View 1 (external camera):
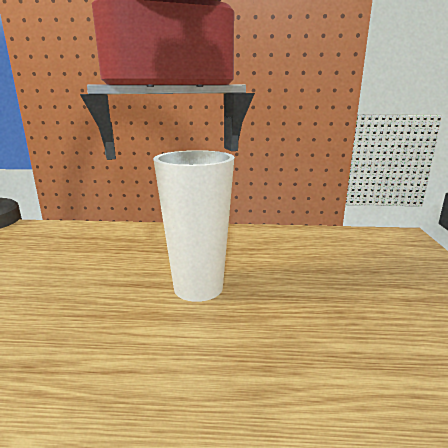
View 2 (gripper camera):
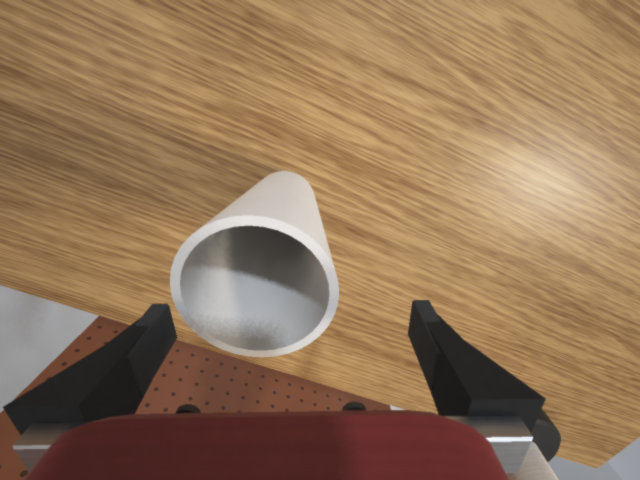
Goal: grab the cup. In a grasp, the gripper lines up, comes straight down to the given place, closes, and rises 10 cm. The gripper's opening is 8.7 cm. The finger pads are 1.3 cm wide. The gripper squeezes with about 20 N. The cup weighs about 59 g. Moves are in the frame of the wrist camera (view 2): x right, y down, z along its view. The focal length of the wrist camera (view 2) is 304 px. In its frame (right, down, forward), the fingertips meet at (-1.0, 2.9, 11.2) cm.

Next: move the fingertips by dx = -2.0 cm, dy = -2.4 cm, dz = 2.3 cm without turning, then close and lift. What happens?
It's held firmly, and lifts cleanly.
